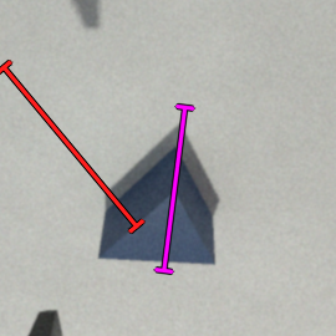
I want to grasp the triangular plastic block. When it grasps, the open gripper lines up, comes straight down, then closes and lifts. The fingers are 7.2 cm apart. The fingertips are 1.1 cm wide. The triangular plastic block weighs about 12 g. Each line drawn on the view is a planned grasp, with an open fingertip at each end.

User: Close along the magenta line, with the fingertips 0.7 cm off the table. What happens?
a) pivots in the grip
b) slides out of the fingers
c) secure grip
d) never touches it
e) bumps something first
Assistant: c
